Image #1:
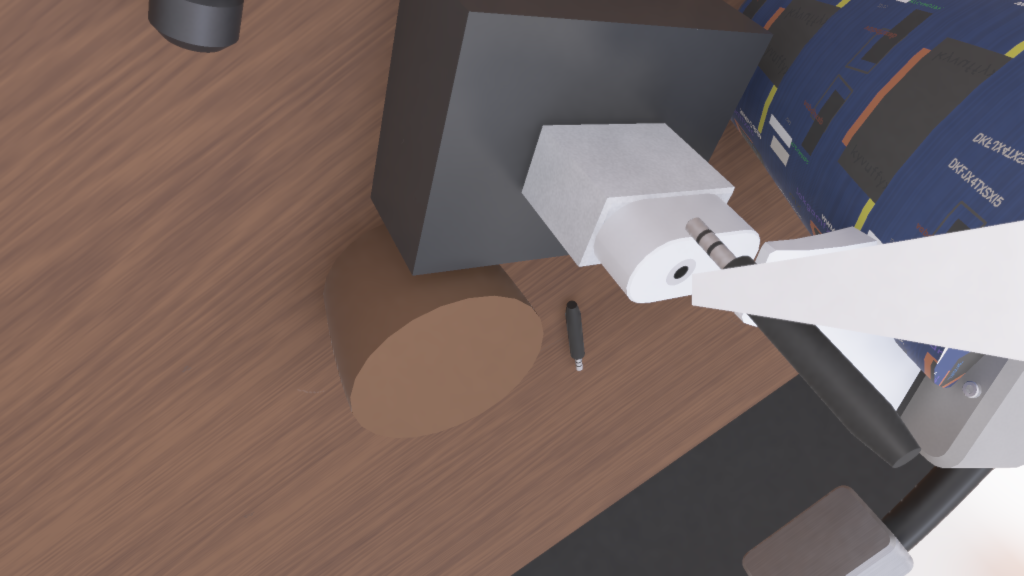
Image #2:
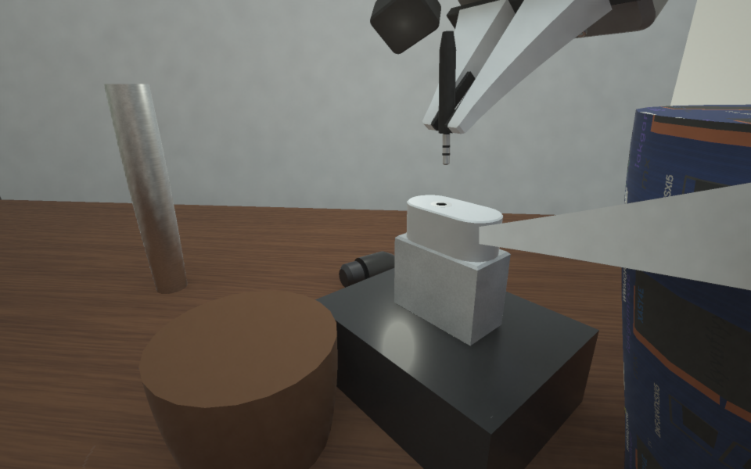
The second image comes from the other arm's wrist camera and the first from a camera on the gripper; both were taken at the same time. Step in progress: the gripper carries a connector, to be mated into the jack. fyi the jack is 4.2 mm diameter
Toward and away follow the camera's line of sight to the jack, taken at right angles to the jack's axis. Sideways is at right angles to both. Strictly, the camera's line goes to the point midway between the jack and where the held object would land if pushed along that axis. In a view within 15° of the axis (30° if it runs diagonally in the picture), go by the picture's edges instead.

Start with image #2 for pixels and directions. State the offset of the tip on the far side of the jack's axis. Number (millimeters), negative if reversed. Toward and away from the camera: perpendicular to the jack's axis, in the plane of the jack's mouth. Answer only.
30.9
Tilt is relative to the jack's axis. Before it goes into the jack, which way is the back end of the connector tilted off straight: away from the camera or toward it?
The back end is tilted 3° away from the camera.
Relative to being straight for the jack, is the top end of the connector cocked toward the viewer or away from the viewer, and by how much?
Away from the viewer, 3°
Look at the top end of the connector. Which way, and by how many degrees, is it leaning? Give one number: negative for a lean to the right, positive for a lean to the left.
+2°
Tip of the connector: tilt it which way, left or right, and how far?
2° to the left
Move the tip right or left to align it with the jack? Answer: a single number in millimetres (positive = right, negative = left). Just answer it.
-0.9
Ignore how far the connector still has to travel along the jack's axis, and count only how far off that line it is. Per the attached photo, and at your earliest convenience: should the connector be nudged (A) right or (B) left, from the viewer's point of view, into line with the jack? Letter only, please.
B
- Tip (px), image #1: [691, 223]
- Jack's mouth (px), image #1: [680, 272]
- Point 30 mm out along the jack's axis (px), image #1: [764, 365]
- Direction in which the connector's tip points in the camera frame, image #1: [-0.39, -0.67, 0.63]
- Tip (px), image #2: [445, 164]
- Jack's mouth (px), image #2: [441, 204]
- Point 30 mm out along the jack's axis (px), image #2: [445, 125]
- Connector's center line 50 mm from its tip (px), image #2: [447, 44]
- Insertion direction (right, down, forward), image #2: [0.01, 0.93, 0.36]
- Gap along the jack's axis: 10.0 mm
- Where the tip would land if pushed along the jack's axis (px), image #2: [444, 185]
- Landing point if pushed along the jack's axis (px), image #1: [661, 192]
